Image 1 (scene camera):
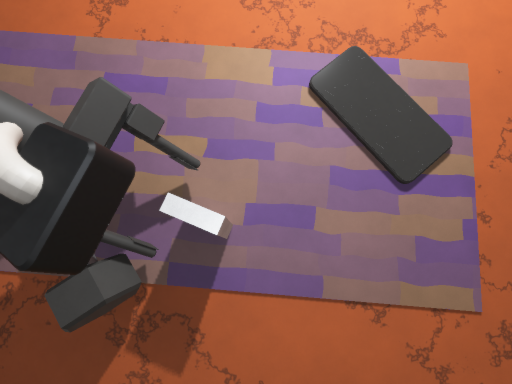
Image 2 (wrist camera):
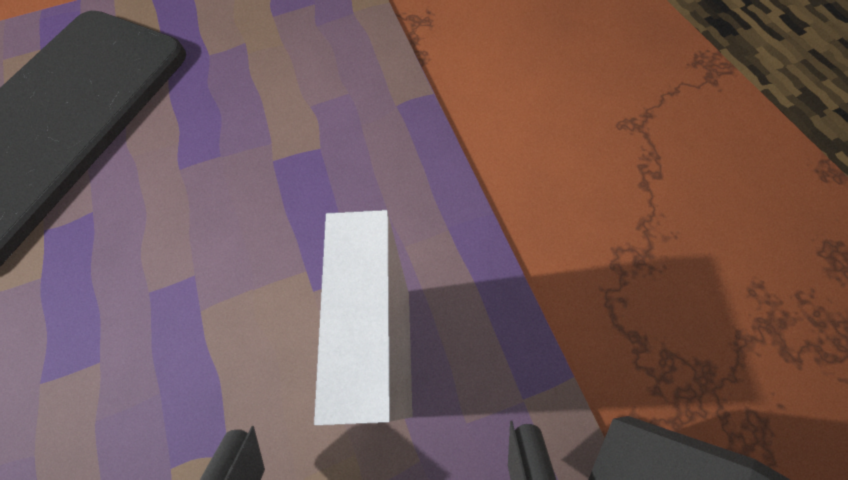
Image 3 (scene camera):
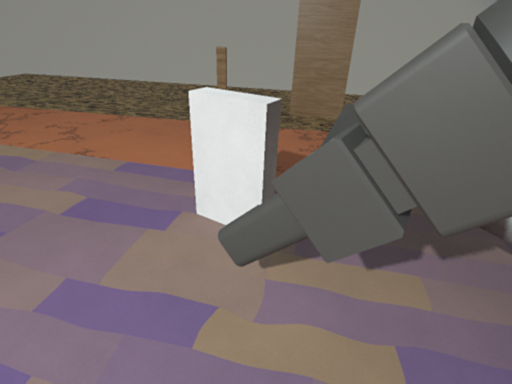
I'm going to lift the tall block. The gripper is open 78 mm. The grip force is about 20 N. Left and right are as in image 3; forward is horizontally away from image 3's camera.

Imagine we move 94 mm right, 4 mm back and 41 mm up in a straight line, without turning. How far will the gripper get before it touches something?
About 12 mm
